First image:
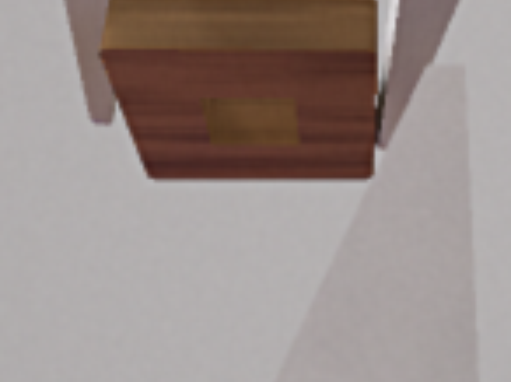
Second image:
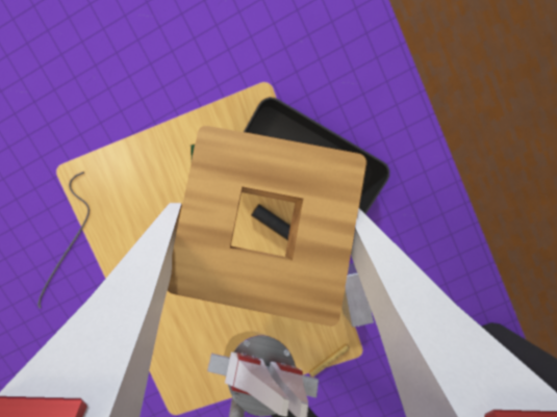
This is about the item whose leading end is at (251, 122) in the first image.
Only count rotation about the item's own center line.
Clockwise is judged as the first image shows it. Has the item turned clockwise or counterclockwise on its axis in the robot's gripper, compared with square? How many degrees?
counterclockwise, 10°

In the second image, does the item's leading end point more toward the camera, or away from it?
away
